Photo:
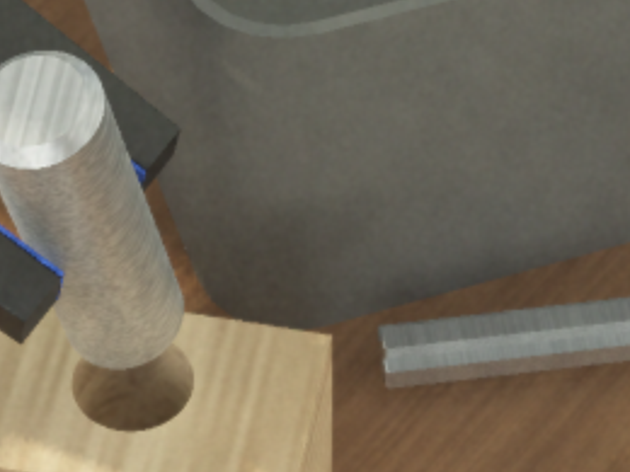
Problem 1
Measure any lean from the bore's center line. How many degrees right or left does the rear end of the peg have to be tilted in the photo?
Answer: 9° right.

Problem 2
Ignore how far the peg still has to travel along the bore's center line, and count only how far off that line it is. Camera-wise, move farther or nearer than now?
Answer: Nearer

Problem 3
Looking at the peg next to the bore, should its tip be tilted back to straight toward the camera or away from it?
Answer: Its tip should be tilted back toward the camera.

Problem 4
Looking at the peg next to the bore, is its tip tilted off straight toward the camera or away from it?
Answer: Its tip is tilted off away from the camera.

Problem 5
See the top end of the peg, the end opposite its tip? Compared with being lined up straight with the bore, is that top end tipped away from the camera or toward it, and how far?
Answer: Toward the camera, 10 degrees.
